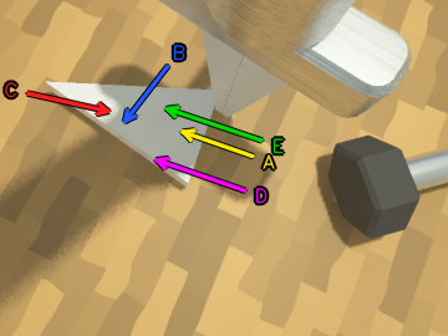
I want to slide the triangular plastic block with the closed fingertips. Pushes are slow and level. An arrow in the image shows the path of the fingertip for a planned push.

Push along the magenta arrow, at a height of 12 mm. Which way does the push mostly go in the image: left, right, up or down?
left

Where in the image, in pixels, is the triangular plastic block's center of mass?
[150, 121]

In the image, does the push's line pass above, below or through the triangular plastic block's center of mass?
Below it

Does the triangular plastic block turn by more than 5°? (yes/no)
yes
